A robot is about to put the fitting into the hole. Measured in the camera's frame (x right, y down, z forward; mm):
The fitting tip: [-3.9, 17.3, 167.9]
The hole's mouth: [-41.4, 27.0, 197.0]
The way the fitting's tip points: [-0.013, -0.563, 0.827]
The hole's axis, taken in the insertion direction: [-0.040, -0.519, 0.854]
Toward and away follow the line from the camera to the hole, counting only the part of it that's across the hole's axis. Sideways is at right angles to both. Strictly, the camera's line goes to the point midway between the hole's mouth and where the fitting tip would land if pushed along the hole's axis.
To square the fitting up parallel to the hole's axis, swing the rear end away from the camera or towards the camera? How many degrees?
towards, 3.2°
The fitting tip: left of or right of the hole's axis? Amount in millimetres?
right, 32.9 mm
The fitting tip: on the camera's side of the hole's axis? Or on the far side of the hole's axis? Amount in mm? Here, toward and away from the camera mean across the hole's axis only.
camera's side, 28.6 mm
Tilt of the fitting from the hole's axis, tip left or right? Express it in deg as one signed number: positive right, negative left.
1.1
